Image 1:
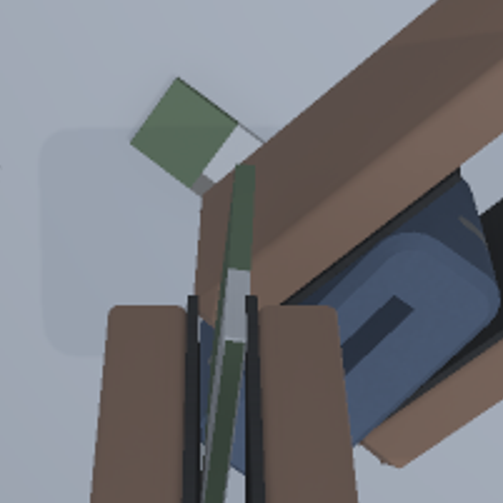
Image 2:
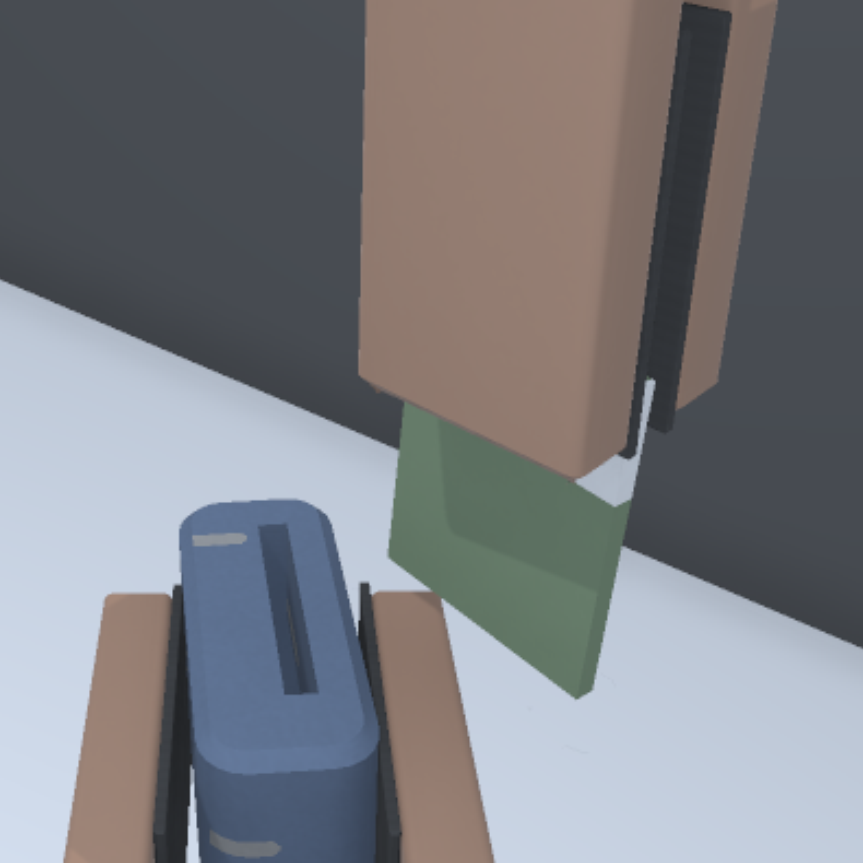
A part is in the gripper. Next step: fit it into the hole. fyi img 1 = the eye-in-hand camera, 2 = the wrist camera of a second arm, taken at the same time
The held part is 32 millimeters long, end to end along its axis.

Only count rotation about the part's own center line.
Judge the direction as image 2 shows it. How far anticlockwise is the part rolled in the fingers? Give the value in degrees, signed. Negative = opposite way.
-7

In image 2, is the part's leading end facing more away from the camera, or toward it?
away

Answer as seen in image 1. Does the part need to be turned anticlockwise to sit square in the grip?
yes

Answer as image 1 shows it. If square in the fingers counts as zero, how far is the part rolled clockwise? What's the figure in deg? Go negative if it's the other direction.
7
